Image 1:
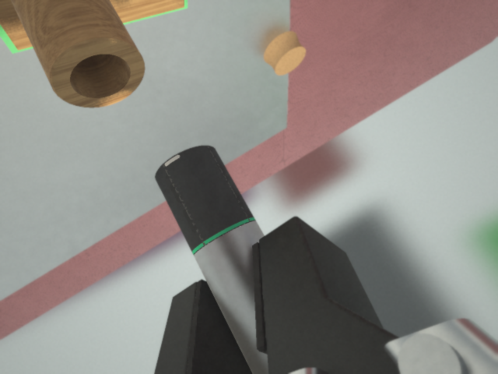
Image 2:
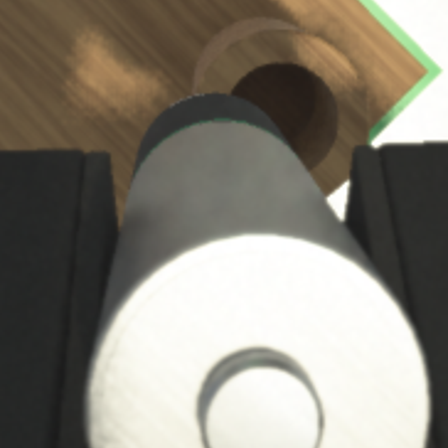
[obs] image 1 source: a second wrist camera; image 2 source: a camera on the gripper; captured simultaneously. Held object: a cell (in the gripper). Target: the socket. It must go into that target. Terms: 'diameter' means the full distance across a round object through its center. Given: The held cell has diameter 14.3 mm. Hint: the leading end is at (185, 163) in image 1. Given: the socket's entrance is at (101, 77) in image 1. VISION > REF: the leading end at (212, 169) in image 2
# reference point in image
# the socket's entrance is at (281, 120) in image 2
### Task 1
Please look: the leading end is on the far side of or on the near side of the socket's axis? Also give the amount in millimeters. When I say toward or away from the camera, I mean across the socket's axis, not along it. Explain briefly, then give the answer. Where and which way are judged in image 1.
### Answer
Leading end at (185, 163), socket at (101, 77)
Gap along the axis ≈ 33.6 mm
Pushed straight in, it lands at (122, 50)
Its miss has a component of 17.3 px to the near side
Scale that way ≈ 3.15 px/mm
Offset = 17.3 / 3.15 = 5.5 mm
Answer: 5.5 mm to the near side
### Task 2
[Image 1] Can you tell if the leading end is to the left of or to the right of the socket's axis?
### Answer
Right
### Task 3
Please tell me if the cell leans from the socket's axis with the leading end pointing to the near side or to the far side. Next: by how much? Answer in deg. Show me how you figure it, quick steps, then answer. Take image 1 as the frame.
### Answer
Leading end at (185, 163)
20 mm back along its center line: (229, 245)
If it were straight, that would be at (231, 244)
The difference has a component of 0.2 px to the far side
At about 0.6 px/mm, that's 0.2 / 0.6 = 0.3 mm
Its rear end leans asin(0.3 / 20) = 1° that way, so its leading end points to the near side
Answer: 1 deg to the near side
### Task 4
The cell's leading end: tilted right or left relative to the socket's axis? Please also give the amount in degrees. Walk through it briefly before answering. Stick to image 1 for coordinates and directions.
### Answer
Leading end at (185, 163)
20 mm back along its center line: (229, 245)
If it were straight, that would be at (231, 244)
The difference has a component of 2.0 px left
At about 5.02 px/mm, that's 2.0 / 5.02 = 0.4 mm
Its rear end leans asin(0.4 / 20) = 1° that way, so its leading end points right
Answer: 1 deg right
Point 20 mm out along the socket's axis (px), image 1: (134, 140)
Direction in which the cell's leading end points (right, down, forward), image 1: [-0.49, -0.84, 0.22]
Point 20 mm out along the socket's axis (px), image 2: (297, 147)
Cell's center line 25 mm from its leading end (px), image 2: (226, 243)
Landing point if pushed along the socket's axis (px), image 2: (208, 118)
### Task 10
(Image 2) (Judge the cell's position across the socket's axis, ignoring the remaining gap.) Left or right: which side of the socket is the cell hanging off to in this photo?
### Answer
left
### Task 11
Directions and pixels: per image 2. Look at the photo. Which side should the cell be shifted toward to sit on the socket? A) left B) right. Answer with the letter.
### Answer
B
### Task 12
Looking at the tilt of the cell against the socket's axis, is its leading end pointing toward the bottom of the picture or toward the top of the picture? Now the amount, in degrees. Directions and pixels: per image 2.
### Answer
0 deg
